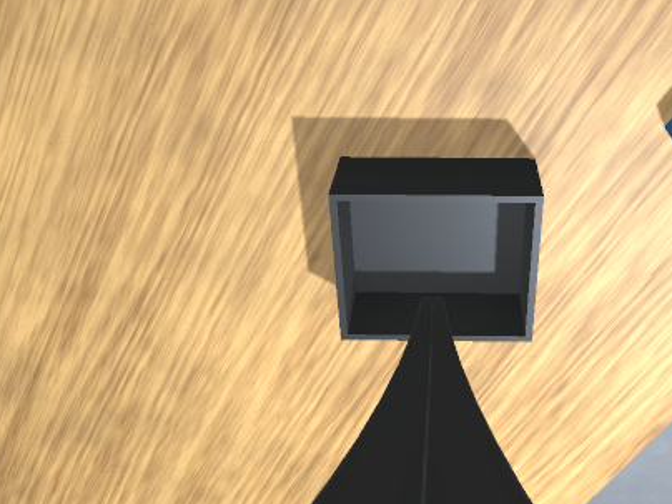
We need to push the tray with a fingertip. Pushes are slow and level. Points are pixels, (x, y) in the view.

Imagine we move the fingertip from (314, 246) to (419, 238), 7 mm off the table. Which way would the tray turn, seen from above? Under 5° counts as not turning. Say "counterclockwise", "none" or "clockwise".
none

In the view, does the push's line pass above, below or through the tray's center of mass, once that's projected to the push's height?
Through it

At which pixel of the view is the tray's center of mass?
(437, 244)

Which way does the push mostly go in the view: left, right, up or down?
right
